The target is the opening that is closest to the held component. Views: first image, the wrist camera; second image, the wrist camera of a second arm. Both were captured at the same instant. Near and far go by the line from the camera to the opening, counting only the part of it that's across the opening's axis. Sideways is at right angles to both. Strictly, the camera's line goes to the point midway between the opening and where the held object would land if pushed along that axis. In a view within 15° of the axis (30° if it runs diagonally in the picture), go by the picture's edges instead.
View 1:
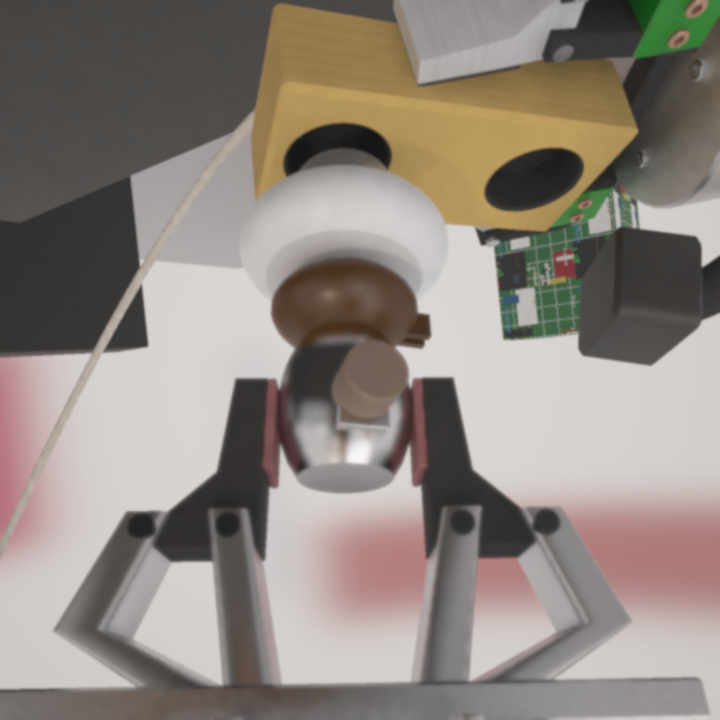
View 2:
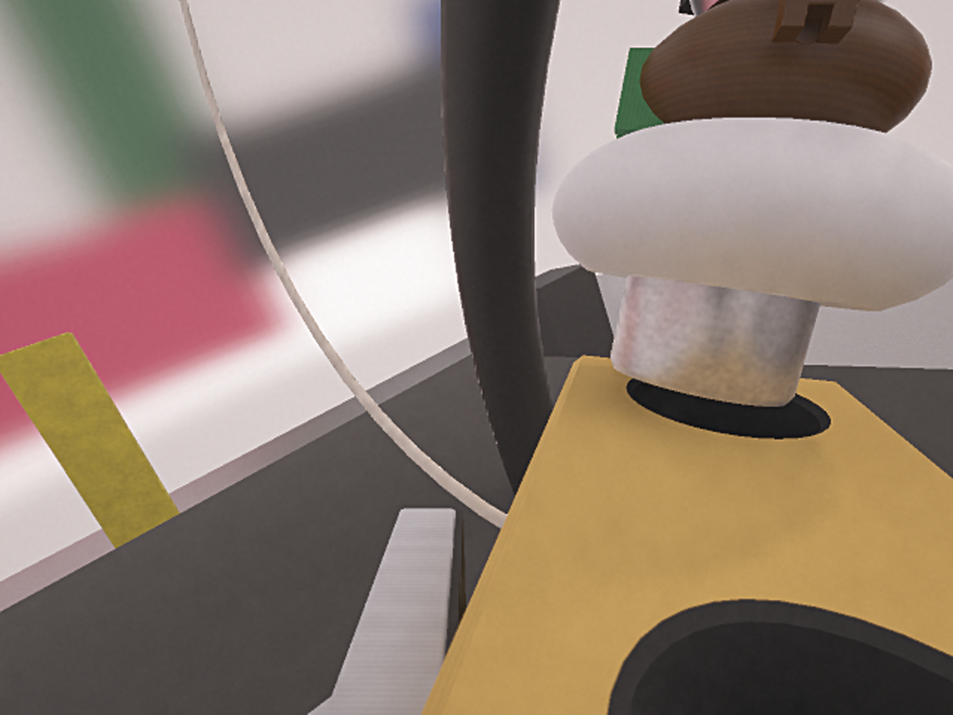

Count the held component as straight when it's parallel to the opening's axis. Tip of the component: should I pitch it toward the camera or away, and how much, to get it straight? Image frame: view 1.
Toward, 7°
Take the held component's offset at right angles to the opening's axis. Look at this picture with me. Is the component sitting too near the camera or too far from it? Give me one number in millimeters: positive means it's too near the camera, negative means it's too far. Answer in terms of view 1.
-4.8 mm
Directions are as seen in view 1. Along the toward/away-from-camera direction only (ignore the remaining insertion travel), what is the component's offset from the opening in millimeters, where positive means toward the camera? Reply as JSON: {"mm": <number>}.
{"mm": -4.8}
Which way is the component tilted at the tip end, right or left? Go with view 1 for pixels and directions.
Right
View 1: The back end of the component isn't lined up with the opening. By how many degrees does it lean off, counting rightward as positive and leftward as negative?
-6°
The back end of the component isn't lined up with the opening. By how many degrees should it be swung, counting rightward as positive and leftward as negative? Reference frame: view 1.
+6°
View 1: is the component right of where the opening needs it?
yes
